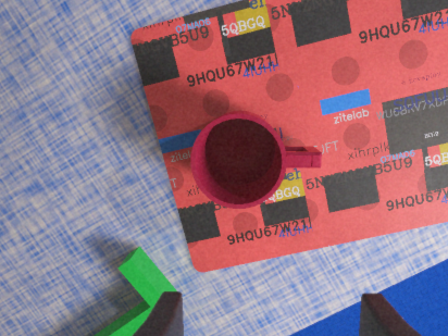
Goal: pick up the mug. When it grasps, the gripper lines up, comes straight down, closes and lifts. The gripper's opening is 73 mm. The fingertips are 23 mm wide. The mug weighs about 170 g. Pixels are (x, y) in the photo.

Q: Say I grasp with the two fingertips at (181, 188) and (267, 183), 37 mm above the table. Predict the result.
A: A finger hits the mug on the way in.
